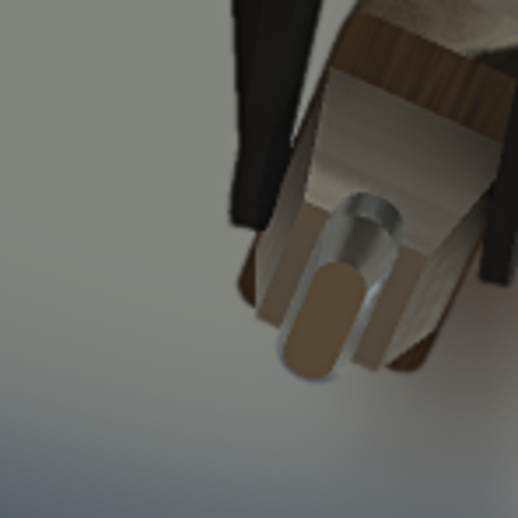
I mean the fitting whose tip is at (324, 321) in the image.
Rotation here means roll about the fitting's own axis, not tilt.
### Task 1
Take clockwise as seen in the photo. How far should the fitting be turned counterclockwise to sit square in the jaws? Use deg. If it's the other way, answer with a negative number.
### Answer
14
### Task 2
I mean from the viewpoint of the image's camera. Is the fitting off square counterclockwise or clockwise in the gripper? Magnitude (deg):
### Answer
14° clockwise
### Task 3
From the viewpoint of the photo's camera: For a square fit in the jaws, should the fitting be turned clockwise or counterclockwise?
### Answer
Counterclockwise
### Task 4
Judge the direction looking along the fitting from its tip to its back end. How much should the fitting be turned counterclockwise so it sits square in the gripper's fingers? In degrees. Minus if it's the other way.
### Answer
14
